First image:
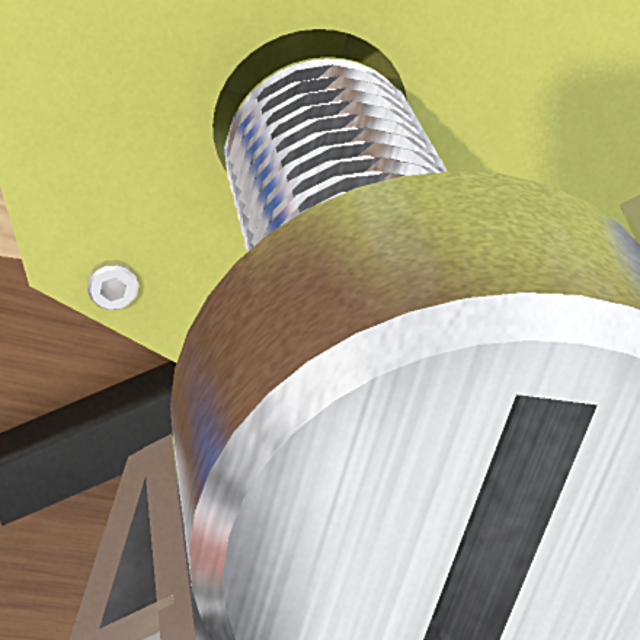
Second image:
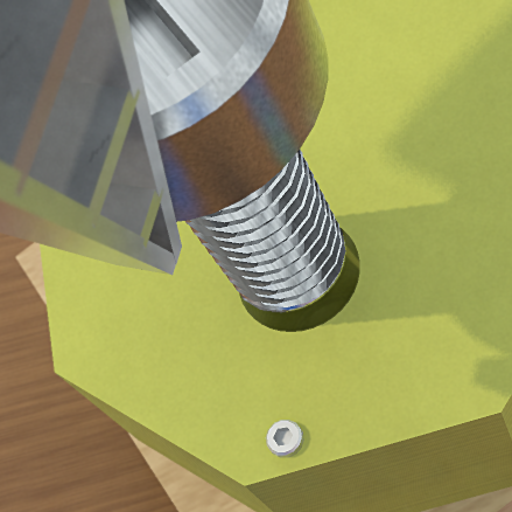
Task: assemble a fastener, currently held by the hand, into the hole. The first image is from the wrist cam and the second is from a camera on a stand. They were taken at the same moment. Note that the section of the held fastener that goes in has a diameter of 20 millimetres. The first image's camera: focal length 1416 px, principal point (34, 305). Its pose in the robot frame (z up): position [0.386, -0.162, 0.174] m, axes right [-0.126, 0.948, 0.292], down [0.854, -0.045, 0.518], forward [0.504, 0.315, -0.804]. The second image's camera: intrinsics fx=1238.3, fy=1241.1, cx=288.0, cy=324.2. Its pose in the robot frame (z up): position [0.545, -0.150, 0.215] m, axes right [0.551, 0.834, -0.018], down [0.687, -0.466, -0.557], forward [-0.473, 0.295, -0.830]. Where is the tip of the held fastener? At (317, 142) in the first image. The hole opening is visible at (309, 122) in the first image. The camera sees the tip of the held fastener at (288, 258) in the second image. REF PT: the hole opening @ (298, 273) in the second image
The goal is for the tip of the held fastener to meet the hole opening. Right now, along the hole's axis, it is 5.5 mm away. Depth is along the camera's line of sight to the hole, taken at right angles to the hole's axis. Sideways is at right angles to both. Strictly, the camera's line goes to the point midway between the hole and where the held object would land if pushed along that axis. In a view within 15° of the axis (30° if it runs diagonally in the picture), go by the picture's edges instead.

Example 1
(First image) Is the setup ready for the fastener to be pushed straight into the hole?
Yes. It's lined up and straight, so slide it straight in.
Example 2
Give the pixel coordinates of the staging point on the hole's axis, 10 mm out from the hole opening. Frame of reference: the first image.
(325, 160)
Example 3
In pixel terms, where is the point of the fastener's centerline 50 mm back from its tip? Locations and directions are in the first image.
(427, 412)
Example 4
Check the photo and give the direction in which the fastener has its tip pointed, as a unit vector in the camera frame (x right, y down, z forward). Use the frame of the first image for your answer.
[0.01, -0.50, 0.87]
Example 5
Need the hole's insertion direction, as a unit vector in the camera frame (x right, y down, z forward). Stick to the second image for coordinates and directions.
[0.28, 0.39, 0.88]
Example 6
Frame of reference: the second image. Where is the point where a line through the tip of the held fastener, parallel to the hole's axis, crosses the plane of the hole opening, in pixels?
(297, 273)
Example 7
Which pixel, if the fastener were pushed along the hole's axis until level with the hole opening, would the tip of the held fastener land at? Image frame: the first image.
(309, 122)
